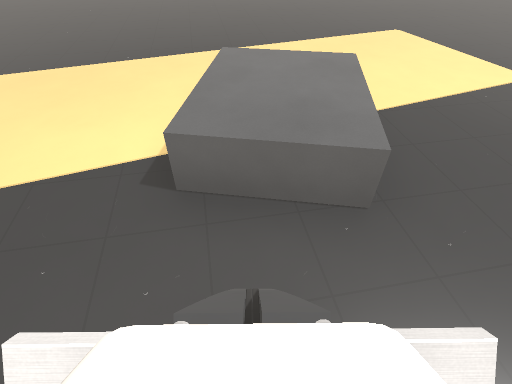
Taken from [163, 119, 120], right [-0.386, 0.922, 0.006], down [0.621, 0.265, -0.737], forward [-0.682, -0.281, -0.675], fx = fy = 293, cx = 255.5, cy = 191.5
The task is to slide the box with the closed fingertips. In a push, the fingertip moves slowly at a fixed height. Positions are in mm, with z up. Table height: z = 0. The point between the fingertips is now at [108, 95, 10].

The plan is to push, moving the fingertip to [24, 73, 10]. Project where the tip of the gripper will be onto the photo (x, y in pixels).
[273, 164]

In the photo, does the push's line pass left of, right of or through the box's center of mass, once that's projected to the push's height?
Through it

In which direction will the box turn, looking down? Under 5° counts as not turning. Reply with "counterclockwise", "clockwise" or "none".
none
